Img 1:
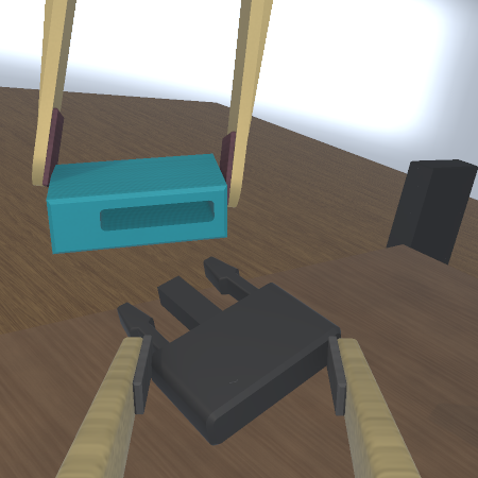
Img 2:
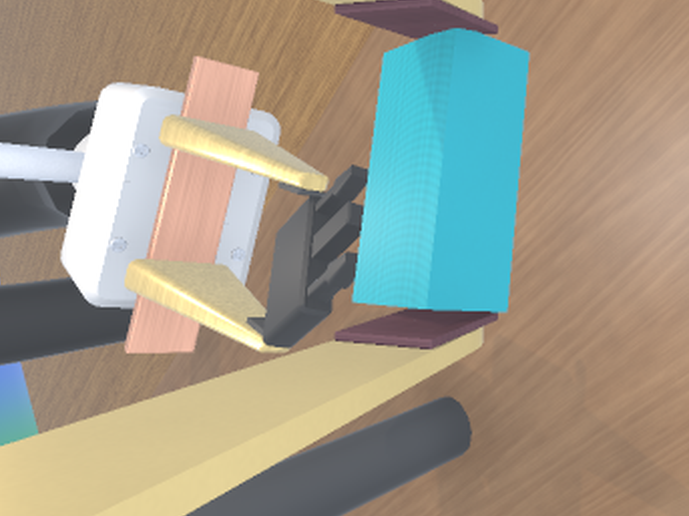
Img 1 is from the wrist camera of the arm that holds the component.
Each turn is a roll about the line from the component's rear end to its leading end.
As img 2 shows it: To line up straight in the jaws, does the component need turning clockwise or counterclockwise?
counterclockwise

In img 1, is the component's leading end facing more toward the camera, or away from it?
away

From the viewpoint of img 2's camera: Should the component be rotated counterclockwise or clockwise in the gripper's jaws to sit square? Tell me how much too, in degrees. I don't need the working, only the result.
counterclockwise, 9°

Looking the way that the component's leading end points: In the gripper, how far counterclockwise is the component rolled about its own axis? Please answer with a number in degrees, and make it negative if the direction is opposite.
9
